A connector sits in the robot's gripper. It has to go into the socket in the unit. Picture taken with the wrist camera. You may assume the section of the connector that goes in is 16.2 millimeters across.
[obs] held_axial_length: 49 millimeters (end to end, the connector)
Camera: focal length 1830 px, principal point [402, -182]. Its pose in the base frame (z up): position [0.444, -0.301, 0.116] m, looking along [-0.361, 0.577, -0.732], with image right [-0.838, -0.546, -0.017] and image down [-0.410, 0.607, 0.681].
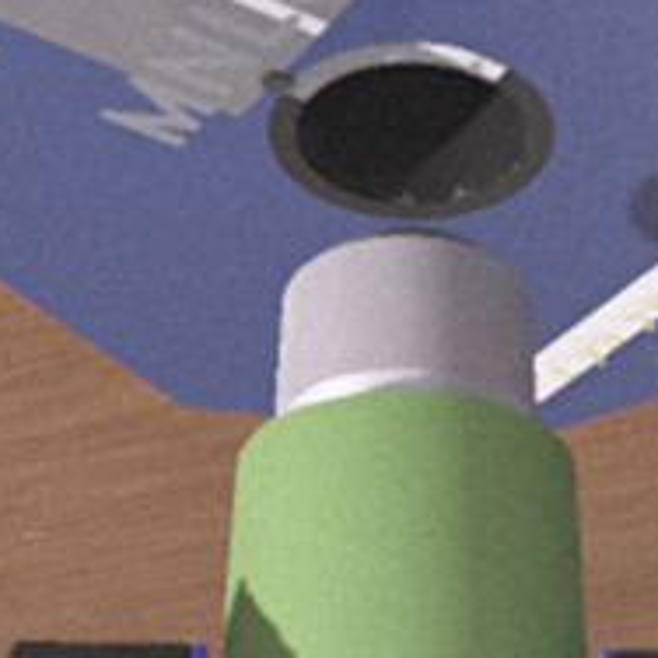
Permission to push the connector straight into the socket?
Yes. It's lined up and straight, so guide it straight in.
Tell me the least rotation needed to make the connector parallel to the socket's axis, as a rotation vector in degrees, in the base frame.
[0, 0, 0]
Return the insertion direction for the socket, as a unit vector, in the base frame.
[0.00, 0.00, -1.00]
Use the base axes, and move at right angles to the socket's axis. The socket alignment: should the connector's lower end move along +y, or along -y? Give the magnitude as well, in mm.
0.0 mm
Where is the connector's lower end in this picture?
[408, 275]
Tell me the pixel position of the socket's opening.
[411, 136]
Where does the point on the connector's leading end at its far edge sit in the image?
[407, 321]
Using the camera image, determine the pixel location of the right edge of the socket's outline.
[528, 138]
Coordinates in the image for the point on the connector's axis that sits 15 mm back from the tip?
[406, 492]
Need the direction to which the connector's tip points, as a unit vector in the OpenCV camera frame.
[0.01, -0.68, 0.73]
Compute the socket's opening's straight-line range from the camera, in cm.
13.1 cm
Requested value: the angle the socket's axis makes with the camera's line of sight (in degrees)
53
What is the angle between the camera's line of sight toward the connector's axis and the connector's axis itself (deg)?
57
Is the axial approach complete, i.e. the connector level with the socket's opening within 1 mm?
No
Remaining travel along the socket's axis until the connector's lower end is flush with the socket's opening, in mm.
11.4 mm
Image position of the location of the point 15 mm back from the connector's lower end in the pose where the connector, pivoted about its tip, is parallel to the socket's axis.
[405, 491]
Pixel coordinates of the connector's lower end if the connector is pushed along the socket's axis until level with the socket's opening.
[411, 136]
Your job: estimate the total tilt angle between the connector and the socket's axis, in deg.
0
